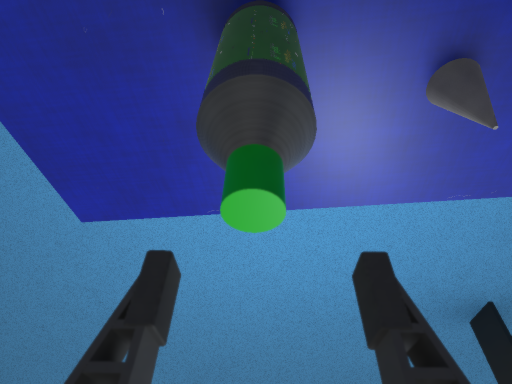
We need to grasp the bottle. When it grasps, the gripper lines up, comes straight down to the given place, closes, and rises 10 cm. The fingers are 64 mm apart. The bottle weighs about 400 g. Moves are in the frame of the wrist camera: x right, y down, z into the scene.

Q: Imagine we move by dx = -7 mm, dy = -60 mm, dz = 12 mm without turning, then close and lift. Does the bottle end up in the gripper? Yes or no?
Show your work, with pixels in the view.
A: Open fingertips: (168, 106) and (329, 105)
Their height above the table: 173 mm
Way in: clear.
Between the pads: nothing. They close 15 mm to the side of it.
Answer: No

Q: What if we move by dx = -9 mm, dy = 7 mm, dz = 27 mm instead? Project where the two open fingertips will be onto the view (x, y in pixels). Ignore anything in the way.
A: (172, 265) and (314, 266)

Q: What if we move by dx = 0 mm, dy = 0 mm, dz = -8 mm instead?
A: (171, 268) and (363, 269)
